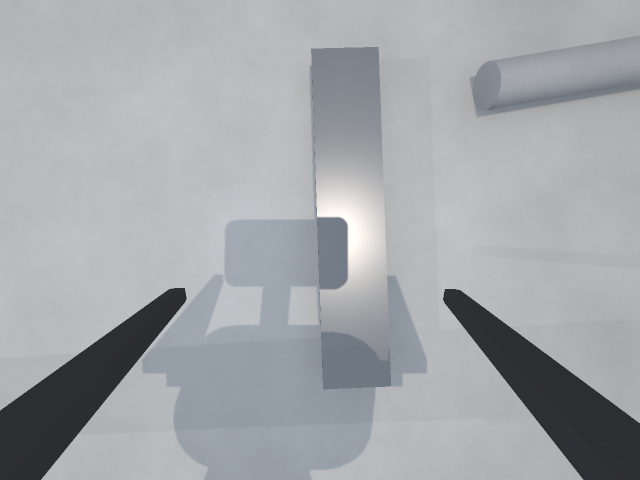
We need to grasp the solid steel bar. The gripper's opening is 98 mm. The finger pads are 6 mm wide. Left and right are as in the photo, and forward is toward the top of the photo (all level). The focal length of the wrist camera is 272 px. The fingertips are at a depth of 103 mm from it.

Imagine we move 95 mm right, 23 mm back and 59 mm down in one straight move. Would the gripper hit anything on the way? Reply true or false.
true
